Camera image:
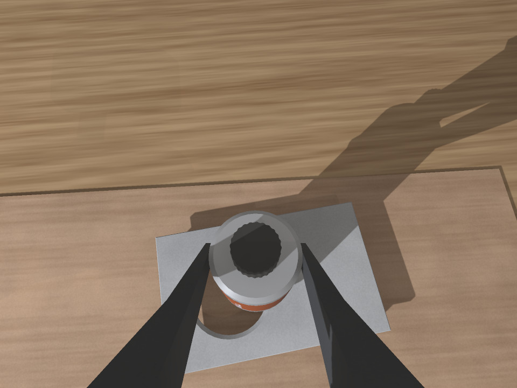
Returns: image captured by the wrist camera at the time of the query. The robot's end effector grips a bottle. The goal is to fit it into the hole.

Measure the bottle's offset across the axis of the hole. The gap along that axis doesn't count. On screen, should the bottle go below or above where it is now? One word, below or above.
below
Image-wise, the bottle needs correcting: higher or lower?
Lower
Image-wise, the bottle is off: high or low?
High
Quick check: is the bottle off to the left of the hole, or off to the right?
It's off to the right.
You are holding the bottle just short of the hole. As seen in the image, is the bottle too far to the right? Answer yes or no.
Yes
